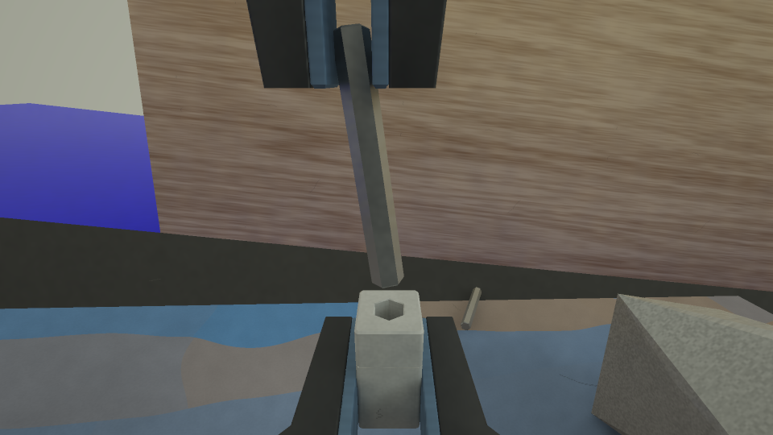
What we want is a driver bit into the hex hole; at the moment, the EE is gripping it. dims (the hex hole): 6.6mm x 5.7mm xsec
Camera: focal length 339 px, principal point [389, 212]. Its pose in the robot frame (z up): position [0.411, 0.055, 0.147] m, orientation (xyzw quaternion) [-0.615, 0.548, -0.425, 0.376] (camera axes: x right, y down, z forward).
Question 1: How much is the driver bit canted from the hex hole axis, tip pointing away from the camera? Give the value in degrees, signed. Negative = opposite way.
-6

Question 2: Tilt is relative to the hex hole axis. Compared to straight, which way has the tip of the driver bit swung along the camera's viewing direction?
Toward the camera

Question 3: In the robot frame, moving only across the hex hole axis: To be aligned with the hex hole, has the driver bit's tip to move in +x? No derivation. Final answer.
yes

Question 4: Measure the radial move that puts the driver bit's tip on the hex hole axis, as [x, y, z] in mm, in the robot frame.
[2.7, 0.0, 0.0]

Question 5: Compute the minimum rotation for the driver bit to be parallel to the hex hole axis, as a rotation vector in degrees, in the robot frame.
[8, -5, 1]

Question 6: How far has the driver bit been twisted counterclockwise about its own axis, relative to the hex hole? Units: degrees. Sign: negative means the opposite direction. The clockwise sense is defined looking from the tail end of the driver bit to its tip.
-21

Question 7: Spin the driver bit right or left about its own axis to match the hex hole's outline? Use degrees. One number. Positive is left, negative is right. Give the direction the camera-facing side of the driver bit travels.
-21

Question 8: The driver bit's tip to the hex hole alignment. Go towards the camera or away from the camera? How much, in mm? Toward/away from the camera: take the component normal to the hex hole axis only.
2.7 mm away

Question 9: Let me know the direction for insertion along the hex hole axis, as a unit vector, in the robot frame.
[0.01, -0.11, -0.99]

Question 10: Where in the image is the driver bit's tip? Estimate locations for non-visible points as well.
[388, 281]

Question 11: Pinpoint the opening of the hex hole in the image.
[389, 308]

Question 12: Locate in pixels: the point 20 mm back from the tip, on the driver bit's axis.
[371, 170]

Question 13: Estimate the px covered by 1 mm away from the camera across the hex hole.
3.2

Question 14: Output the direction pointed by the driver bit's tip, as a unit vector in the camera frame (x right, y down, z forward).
[0.14, 0.95, 0.26]

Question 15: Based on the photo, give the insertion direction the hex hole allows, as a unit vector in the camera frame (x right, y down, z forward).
[0.00, 0.93, 0.36]

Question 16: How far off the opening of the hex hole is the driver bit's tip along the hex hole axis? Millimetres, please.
7.9 mm

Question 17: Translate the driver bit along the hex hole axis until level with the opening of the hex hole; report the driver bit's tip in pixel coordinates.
[388, 317]
